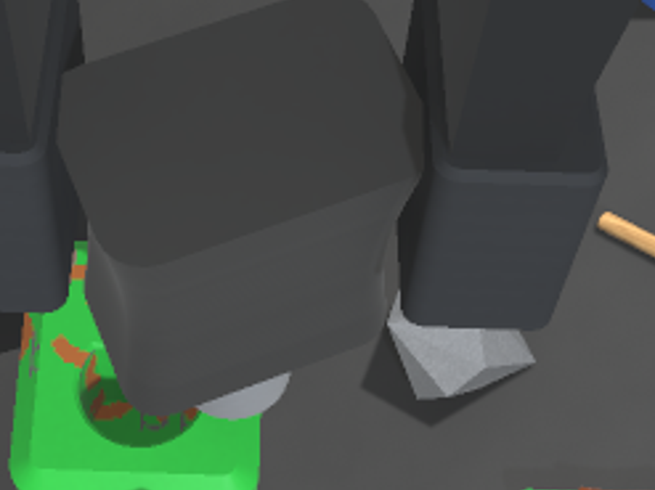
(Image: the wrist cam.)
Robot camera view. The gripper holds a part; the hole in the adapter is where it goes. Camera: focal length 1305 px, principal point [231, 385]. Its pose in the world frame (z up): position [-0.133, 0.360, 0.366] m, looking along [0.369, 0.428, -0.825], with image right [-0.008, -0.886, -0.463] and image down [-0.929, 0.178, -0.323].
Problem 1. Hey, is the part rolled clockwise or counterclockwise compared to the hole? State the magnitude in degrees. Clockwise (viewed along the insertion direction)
counterclockwise, 24 deg
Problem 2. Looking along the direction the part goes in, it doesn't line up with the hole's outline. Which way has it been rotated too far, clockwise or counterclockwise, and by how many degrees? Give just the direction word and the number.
counterclockwise 24
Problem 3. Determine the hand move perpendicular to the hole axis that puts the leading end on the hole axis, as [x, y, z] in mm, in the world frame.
[-0.7, 6.9, 3.7]
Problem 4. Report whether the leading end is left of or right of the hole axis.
right
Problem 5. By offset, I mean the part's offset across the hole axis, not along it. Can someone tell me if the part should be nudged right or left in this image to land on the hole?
It should be nudged left.
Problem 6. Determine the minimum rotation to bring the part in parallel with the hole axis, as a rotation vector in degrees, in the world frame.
[0, 0, 0]
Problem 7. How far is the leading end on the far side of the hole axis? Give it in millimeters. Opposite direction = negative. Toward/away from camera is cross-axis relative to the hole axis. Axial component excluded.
0
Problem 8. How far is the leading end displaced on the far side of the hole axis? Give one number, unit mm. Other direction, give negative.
0
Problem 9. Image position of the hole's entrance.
[141, 383]
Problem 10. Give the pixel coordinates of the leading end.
[231, 366]
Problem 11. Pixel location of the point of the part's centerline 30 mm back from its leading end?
[238, 187]
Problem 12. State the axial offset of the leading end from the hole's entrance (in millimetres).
2 mm
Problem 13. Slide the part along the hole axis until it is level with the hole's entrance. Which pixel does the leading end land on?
[231, 375]
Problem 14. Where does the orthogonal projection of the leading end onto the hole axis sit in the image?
[140, 374]
